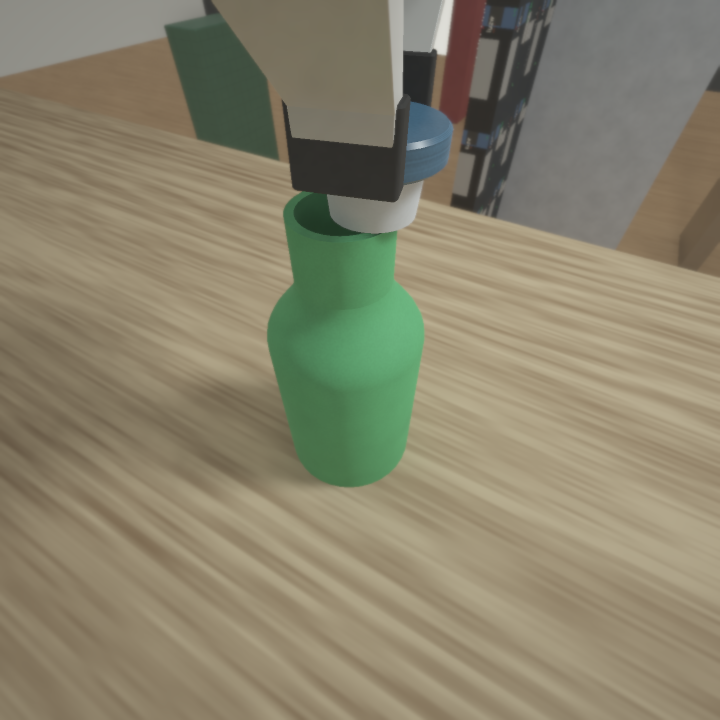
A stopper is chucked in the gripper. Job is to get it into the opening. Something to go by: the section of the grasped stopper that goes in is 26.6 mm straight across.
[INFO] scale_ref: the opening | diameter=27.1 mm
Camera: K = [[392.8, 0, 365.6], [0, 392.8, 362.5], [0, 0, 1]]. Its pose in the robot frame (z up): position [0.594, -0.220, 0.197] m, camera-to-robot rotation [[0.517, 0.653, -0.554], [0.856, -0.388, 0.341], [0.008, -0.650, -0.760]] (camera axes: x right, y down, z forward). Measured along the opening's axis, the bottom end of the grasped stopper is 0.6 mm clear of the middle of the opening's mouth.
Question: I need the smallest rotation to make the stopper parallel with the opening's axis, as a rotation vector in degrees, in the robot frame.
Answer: [1, 1, 0]
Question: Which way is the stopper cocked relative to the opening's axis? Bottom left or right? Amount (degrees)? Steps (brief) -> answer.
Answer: Bottom at (372,211)
10 mm back along its center line: (373,174)
If it were straight, that would be at (373,175)
The difference has a component of 0.3 px right
At about 3.79 px/mm, that's 0.3 / 3.79 = 0.1 mm
Its top leans asin(0.1 / 10) = 1° that way, so its bottom points left
So: 1° left
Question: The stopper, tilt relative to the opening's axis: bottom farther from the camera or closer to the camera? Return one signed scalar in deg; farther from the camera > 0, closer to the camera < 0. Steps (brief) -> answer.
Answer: If it were straight, the stopper would be seen about 62° from end-on
It's seen about 64° from end-on
Its top leans 64 - 62 = 2° farther from the camera, so its bottom points closer to the camera
So: -2
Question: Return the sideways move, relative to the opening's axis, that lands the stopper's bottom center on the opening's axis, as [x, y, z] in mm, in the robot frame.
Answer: [-6.0, -6.9, 0.0]
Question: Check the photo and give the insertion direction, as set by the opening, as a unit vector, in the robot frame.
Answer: [0.00, 0.00, -1.00]
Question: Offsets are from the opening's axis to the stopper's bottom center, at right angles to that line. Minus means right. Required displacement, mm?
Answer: 9.0 mm
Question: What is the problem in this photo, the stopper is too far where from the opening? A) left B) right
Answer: B
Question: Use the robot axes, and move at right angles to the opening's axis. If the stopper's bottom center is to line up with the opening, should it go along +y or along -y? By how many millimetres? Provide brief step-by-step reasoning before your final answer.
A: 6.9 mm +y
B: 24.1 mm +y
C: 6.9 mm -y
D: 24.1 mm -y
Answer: Move right ≈ -9.0 mm, along [0.50, 0.87, 0.00]
Move farther from the camera ≈ 1.8 mm, along [-0.87, 0.50, 0.00]
y: -9.0 × 0.87 + 1.8 × 0.5 = -6.9 mm
So: C
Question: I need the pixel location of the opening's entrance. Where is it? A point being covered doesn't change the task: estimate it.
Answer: (341,210)
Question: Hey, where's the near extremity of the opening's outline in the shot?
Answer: (340,236)
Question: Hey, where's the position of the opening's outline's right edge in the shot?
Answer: (388,210)
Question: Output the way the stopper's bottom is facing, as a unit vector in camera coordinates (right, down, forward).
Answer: [-0.02, 0.68, 0.74]
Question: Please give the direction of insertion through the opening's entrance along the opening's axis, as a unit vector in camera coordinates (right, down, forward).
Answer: [-0.01, 0.65, 0.76]
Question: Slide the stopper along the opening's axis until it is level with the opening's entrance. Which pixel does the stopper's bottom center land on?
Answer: (372,213)
